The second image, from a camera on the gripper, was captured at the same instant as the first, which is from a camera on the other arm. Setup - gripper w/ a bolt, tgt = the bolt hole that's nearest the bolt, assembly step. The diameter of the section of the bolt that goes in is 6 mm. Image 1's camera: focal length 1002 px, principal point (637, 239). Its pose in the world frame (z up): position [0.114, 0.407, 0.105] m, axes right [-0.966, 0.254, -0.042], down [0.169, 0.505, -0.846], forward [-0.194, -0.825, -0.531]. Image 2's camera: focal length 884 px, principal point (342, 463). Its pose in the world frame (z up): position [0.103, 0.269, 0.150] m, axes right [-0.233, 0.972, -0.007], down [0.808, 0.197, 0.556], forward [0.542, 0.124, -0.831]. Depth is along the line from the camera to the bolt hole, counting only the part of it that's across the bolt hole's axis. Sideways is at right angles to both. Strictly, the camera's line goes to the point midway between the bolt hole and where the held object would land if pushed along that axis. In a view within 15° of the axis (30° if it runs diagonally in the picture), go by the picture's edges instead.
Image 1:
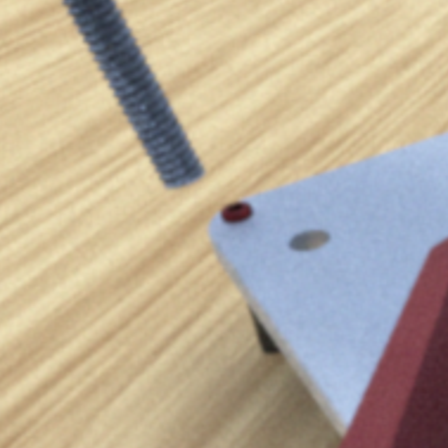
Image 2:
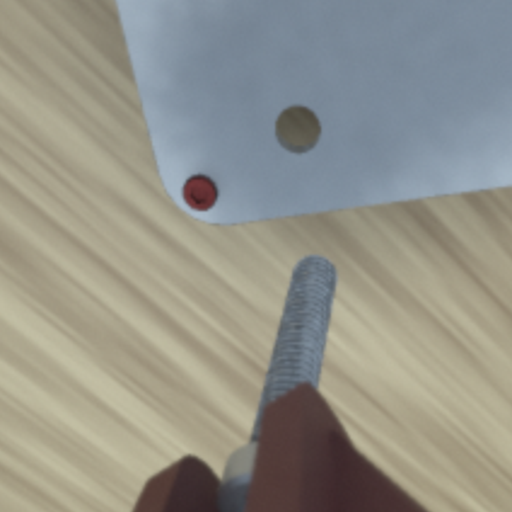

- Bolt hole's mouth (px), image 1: (309, 240)
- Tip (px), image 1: (185, 179)
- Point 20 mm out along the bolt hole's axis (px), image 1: (279, 121)
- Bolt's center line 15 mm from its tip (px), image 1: (131, 80)
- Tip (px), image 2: (315, 274)
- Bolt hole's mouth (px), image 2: (297, 129)
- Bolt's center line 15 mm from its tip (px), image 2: (300, 342)
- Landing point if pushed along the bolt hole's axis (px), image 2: (319, 231)
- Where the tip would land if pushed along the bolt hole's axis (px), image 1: (216, 276)
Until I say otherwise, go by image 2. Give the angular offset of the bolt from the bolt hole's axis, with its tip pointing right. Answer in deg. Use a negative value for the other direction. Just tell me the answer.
+3
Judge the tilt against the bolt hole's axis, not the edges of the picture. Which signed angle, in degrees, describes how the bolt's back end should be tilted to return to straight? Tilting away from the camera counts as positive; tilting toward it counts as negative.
-10°
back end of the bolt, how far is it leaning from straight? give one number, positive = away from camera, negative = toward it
+10°
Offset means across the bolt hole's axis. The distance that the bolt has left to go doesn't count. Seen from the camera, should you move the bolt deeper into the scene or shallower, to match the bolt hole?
Shallower
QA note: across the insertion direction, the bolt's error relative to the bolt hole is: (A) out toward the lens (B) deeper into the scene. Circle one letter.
B
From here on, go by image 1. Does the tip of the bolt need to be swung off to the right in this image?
No.
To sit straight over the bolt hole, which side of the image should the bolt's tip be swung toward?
Left
